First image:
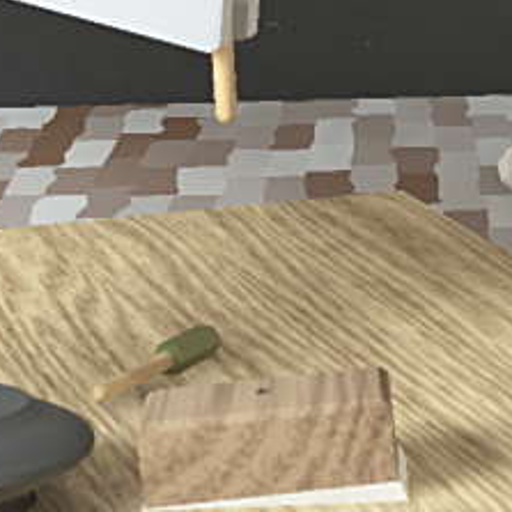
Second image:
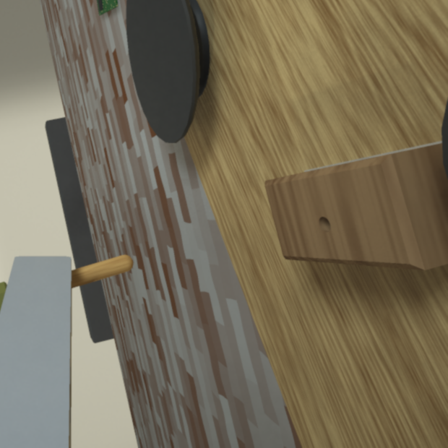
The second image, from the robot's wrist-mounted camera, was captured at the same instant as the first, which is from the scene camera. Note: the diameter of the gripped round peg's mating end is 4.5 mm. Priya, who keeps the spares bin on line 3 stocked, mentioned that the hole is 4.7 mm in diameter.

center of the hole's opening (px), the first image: (266, 391)
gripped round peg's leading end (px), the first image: (227, 123)
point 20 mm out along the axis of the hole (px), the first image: (257, 302)
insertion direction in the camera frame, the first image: [0.09, 0.99, 0.13]
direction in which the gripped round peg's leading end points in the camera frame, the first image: [0.05, 1.00, 0.07]
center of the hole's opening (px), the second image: (324, 224)
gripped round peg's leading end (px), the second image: (132, 260)
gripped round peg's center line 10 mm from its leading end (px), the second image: (97, 271)
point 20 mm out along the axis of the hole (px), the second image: (265, 239)
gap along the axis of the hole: 60.8 mm
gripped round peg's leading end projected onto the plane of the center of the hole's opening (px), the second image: (326, 213)
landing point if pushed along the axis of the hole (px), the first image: (256, 396)
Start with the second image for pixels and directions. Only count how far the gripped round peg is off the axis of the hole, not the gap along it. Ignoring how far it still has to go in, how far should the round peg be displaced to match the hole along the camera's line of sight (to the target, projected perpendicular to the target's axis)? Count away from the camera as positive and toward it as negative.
+2.5 mm
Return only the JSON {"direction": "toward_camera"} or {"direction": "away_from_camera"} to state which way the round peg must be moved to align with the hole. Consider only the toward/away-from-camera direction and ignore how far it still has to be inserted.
{"direction": "away_from_camera"}
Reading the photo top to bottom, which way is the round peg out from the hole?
Toward the top
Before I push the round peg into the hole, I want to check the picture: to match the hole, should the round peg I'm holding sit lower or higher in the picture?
lower
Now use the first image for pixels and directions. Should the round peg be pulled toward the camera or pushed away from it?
pushed
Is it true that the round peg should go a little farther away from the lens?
Yes
